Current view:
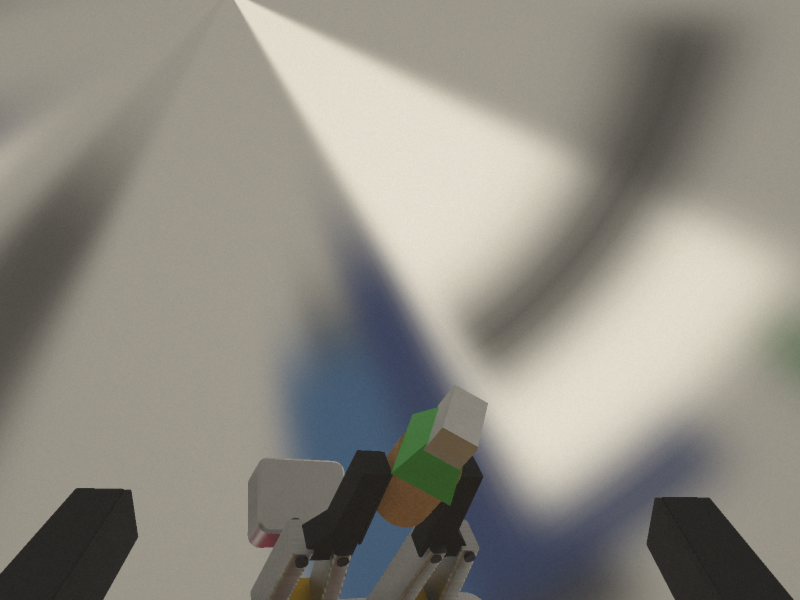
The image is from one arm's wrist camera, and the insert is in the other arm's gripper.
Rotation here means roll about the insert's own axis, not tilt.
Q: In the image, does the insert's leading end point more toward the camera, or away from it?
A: Toward

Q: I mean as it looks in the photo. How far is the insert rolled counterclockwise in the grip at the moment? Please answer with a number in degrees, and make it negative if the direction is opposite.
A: -29

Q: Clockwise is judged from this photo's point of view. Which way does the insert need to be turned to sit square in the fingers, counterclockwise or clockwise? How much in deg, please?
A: Counterclockwise, 29°

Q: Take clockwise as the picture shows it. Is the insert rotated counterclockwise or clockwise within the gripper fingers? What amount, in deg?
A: Clockwise, 29°
